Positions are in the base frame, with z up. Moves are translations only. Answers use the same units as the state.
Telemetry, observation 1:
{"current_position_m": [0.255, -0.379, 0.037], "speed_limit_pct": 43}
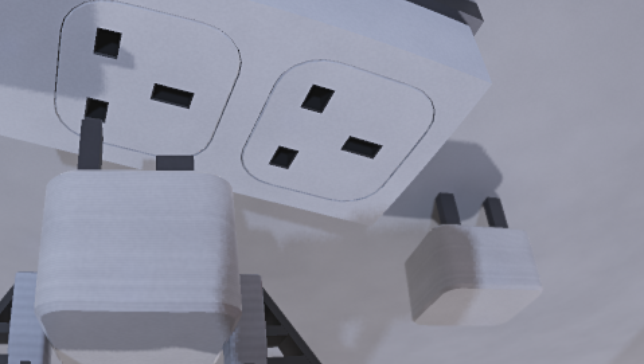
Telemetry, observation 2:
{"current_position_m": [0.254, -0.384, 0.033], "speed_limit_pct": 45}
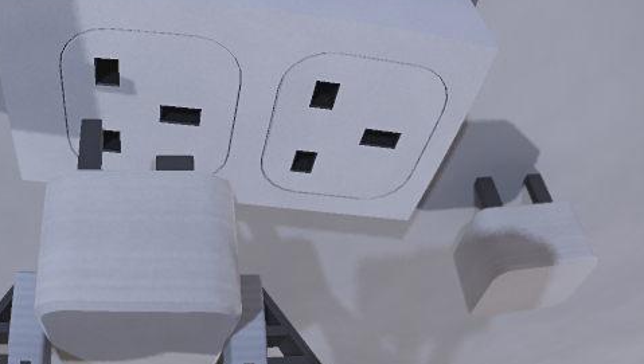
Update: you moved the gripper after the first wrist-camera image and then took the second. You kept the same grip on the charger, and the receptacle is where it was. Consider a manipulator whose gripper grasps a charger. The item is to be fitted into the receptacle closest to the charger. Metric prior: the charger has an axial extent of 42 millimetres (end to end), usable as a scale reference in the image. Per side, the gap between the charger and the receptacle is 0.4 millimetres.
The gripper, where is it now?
[0.254, -0.384, 0.033]
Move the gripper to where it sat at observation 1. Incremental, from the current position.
[0.001, 0.005, 0.004]
